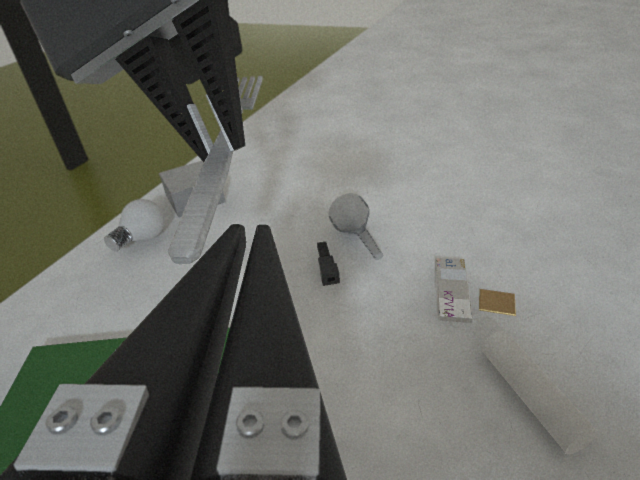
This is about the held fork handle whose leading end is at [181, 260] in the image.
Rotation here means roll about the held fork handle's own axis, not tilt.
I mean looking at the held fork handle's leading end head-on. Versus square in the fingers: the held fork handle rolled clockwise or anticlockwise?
clockwise
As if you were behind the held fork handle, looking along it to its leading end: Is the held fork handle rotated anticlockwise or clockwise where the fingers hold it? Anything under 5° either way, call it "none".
anticlockwise
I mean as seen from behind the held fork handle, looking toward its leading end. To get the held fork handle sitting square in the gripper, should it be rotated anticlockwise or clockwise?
clockwise
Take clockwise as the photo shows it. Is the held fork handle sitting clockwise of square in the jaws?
yes
